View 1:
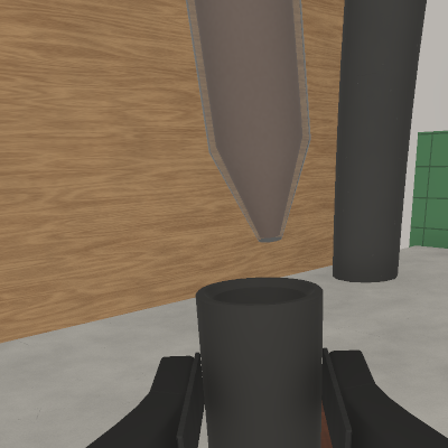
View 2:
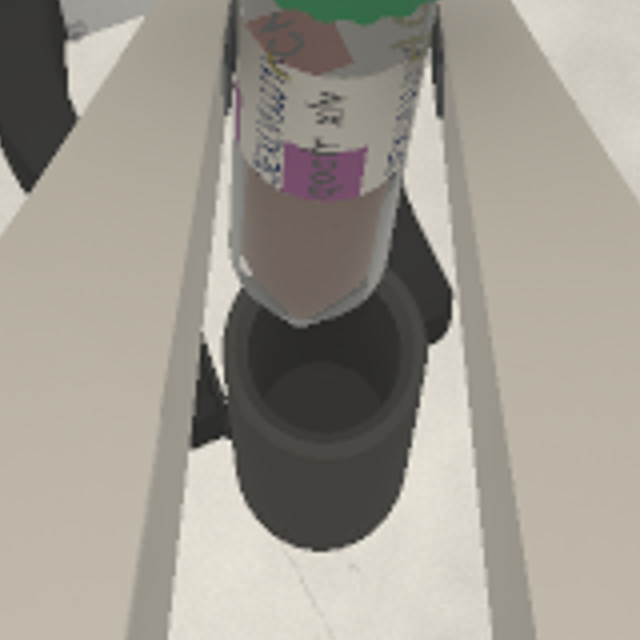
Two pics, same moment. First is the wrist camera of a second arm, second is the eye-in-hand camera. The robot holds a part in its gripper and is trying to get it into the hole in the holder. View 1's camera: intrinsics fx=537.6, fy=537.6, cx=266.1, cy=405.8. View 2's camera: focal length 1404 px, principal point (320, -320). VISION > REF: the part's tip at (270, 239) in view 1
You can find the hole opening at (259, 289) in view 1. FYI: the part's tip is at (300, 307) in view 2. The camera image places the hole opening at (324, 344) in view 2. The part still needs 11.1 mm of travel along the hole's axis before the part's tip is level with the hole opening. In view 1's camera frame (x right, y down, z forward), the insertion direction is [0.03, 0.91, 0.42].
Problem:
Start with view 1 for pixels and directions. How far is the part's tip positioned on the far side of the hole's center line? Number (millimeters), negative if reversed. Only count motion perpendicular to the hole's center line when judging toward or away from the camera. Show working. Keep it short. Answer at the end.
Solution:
View 1: bottom at (270, 239), hole at (259, 289)
View 2: bottom at (300, 307), hole at (324, 344)
Let g be the gap along the axis, d the offset away from view 1's camera, and s the offset to the right in view 1
s ≈ 2.7 mm
In view 1 it looks 10.3 mm out along the axis: 0.98 g + 0.22 d = 10.3
In view 2 it looks 4.4 mm out along the axis: 0.31 g - 0.87 d - 0.39 s = 4.4
Solving: g = 11.0 mm, d = -2.3 mm
So: -2.3

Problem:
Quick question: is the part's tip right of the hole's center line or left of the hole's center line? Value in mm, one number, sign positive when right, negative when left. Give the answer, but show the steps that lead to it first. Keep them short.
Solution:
Bottom at (270, 239), hole at (259, 289)
Gap along the axis ≈ 11.1 mm
Pushed straight in, it lands at (271, 291)
Its miss has a component of 12.2 px right
Scale that way ≈ 4.51 px/mm
Offset = 12.2 / 4.51 = 2.7 mm
So: 2.7

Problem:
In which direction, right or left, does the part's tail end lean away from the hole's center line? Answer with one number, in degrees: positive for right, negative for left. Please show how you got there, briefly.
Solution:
Bottom at (270, 239)
30 mm back along its center line: (251, 73)
If it were straight, that would be at (265, 73)
The difference has a component of 14.2 px left
At about 5.38 px/mm, that's 14.2 / 5.38 = 2.6 mm
Its tail end leans asin(2.6 / 30) = 5° that way, so its bottom points right
So: -5

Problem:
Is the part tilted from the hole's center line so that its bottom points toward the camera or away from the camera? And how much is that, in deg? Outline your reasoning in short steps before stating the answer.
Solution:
If it were straight, the part would be seen about 82° from end-on
It's seen about 78° from end-on
Its tail end leans 82 - 78 = 4° toward the camera, so its bottom points away from the camera
So: away, 4°
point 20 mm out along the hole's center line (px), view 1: (255, 193)
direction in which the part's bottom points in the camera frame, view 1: [0.12, 0.87, 0.48]
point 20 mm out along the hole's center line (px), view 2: (326, 291)
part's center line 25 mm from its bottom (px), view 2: (312, 212)
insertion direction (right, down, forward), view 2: [-0.01, 0.69, 0.73]
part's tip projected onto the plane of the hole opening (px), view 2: (300, 336)

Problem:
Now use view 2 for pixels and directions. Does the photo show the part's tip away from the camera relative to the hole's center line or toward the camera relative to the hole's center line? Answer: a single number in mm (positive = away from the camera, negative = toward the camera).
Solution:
1.1

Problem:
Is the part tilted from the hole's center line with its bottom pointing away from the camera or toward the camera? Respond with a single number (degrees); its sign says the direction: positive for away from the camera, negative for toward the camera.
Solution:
-6

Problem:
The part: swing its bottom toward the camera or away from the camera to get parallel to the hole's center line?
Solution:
away
